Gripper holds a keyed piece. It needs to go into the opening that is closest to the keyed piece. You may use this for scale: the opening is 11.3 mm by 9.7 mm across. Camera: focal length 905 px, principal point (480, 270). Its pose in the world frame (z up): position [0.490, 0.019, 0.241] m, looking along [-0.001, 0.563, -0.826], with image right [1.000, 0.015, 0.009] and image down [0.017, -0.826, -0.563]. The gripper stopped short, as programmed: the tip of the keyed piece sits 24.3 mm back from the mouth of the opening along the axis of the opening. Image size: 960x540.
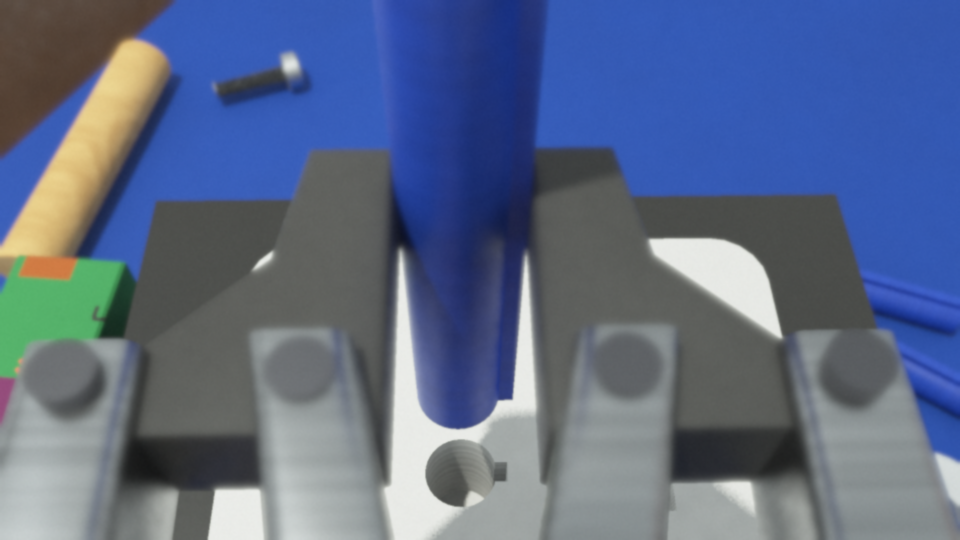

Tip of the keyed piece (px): (458, 391)
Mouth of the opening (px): (460, 472)
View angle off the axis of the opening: 21.7°
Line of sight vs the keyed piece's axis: 26.6°
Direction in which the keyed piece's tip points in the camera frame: [-0.01, 0.56, 0.83]
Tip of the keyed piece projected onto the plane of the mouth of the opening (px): (460, 472)
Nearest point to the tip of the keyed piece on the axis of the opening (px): (458, 391)
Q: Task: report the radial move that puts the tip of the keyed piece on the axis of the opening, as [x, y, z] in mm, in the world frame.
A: [0.1, 0.0, 0.0]
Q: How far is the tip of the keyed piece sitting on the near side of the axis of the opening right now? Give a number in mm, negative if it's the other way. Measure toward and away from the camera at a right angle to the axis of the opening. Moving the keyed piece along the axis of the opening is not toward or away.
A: 0
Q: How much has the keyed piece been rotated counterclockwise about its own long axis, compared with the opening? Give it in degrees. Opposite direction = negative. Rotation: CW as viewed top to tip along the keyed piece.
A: 0.0
